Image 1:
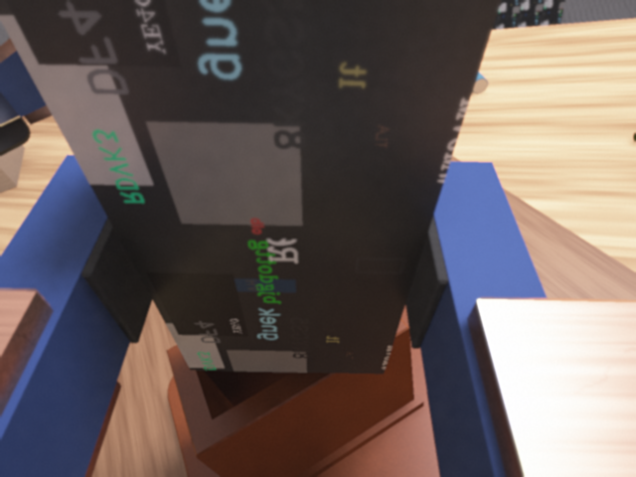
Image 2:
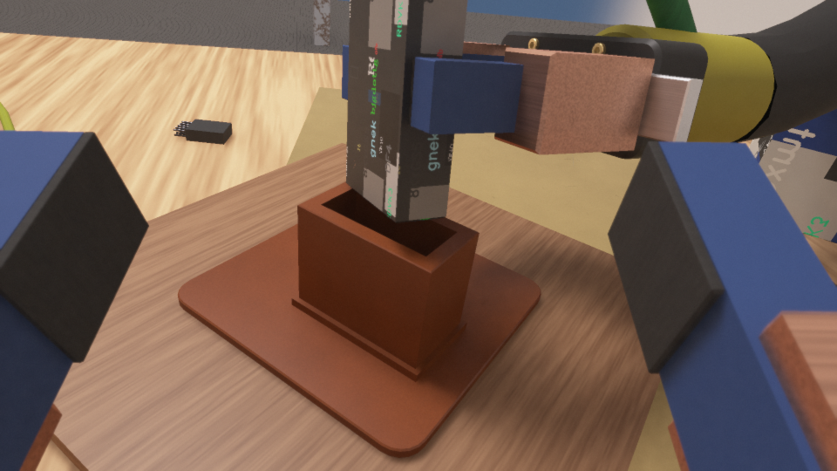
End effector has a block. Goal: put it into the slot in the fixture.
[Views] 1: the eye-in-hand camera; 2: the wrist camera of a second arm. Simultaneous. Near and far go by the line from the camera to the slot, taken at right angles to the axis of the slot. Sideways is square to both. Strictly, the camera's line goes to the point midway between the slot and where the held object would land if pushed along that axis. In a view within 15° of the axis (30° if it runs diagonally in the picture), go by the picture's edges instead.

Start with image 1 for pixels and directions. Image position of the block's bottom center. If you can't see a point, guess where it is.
(289, 336)

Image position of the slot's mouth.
(281, 339)

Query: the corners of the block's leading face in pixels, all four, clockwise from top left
(209, 305), (374, 308), (379, 372), (195, 368)

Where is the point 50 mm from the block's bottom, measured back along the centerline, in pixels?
(274, 174)

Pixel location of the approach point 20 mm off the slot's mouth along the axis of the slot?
(258, 291)

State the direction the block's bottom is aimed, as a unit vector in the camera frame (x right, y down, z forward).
[-0.01, 0.65, 0.76]

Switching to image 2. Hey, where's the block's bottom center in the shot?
(392, 200)

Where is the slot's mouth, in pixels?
(388, 218)

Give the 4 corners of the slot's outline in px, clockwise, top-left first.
(320, 204), (356, 186), (457, 232), (426, 256)

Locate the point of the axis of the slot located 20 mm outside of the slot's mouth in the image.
(393, 165)

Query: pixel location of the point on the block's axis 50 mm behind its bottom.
(401, 45)

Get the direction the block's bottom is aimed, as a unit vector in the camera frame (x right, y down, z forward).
[-0.07, 0.93, 0.37]

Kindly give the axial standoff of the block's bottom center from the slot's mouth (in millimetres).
5 mm

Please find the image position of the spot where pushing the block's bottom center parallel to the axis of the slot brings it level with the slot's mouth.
(391, 212)

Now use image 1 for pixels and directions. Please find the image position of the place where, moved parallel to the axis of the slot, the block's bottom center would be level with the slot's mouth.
(294, 347)

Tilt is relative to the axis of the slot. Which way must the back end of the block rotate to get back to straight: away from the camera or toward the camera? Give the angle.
Away from the camera, 8°

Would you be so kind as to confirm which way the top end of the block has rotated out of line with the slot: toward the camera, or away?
Toward

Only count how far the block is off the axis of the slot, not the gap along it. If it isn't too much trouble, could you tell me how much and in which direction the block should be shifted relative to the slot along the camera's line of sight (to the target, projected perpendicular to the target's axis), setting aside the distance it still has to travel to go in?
4 mm away from the camera

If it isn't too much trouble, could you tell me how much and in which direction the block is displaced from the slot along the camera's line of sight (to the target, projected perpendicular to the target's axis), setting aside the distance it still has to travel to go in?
4 mm toward the camera

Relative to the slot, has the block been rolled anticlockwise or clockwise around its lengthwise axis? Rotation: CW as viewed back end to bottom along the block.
clockwise

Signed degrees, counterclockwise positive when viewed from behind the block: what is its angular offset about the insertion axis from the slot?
-29

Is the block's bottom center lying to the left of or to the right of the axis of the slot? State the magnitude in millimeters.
right, 2 mm

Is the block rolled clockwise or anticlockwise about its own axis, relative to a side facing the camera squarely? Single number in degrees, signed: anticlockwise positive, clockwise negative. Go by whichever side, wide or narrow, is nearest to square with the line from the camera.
-8

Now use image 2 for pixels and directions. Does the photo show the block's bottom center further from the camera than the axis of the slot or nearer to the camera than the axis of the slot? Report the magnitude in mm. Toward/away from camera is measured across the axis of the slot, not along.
further, 4 mm
